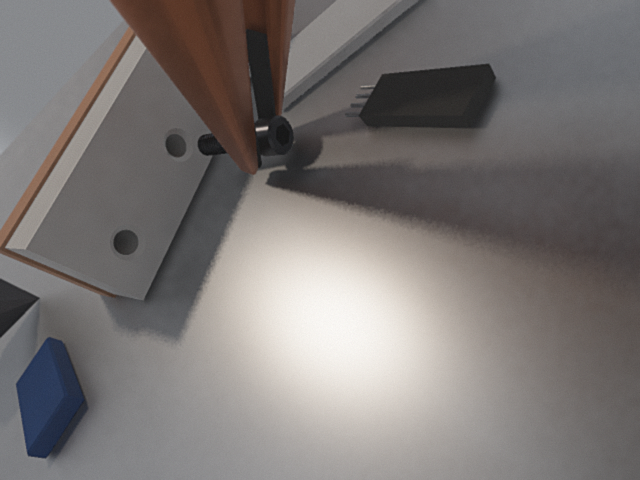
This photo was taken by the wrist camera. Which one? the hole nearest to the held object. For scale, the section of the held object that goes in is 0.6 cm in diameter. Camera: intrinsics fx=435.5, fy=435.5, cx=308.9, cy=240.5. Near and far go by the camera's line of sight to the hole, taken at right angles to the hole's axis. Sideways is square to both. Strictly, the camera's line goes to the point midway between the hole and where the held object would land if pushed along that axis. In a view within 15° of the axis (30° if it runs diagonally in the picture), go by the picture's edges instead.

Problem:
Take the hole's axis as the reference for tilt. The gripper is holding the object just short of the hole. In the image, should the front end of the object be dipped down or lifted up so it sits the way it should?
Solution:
down
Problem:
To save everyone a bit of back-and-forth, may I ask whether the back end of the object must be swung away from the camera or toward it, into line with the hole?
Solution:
Toward
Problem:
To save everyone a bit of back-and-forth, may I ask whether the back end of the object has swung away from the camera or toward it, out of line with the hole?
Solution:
Away
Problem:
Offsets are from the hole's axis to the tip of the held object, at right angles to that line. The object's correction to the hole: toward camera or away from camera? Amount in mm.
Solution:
Toward camera, 2.0 mm.
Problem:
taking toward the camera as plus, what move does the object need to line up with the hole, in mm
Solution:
+2.0 mm
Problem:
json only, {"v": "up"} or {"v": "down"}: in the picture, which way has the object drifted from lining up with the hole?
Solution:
{"v": "down"}
